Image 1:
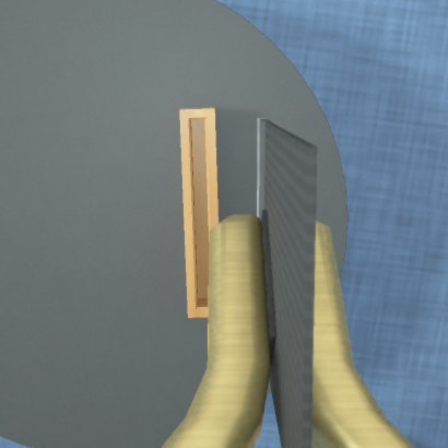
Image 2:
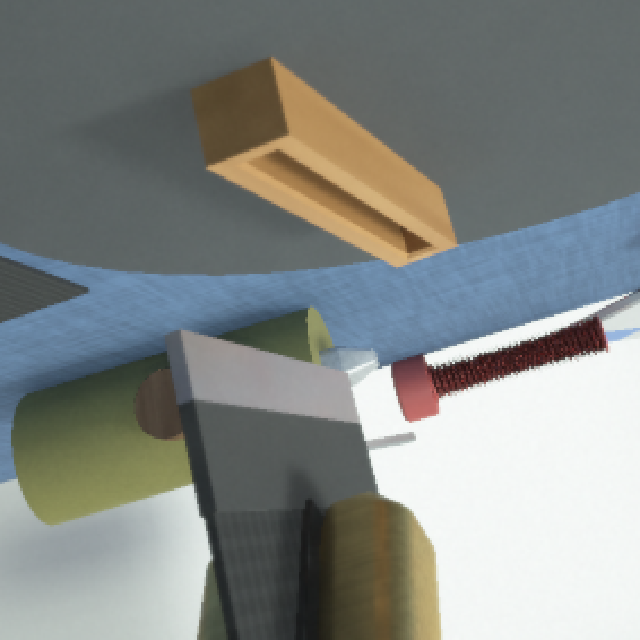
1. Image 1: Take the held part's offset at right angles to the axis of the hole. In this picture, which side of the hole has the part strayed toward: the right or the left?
It has strayed toward the right.
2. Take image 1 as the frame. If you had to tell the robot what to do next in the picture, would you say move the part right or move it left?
I'd say move it left.
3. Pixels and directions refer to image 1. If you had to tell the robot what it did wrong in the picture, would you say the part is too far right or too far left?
I'd say it's too far right.
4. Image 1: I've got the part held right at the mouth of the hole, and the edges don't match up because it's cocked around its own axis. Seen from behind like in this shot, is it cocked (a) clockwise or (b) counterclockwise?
a
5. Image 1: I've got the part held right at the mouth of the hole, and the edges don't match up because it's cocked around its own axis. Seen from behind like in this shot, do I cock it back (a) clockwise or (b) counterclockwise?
b
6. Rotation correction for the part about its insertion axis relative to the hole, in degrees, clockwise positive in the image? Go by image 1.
-2
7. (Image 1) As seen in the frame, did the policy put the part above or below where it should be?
Above
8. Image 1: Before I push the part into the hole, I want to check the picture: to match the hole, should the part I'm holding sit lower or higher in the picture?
lower
